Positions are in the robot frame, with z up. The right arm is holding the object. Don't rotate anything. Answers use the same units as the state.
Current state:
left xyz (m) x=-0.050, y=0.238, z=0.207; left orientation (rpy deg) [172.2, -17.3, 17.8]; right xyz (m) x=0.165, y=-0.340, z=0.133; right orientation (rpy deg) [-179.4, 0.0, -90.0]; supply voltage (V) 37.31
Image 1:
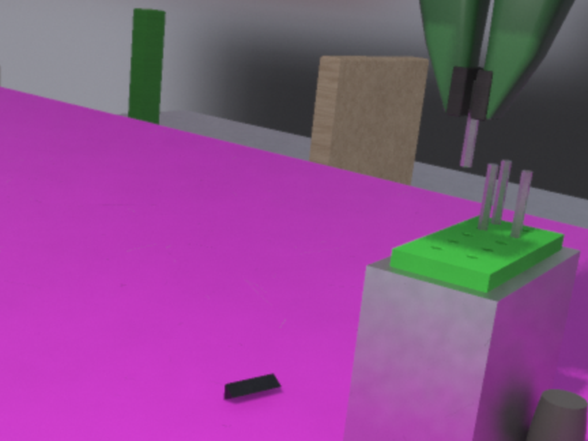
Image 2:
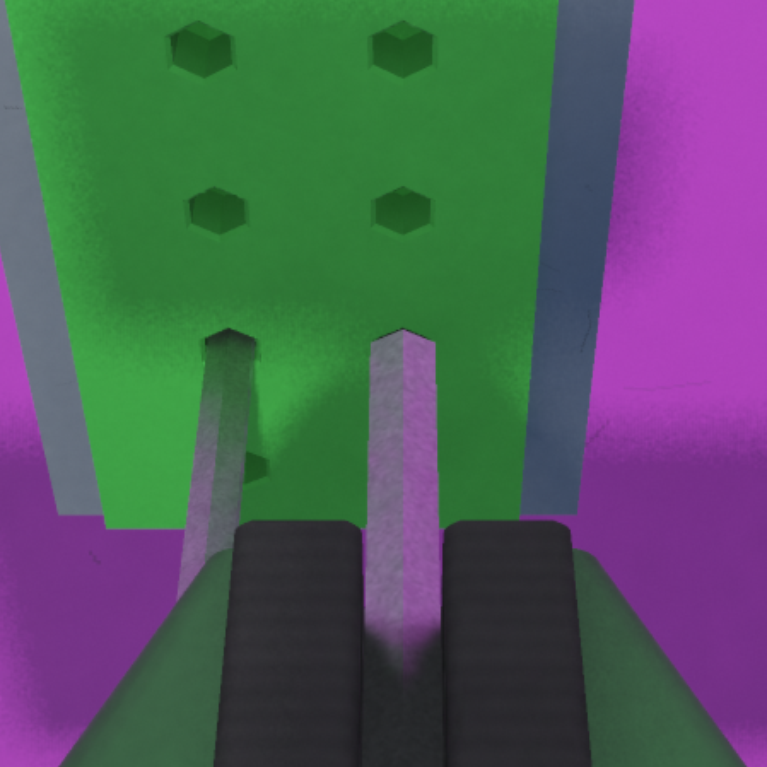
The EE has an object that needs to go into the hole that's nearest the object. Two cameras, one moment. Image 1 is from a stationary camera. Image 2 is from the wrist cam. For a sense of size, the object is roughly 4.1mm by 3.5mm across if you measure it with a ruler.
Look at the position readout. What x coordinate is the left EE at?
-0.050
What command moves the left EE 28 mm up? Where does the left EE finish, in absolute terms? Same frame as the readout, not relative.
x=-0.050, y=0.238, z=0.235
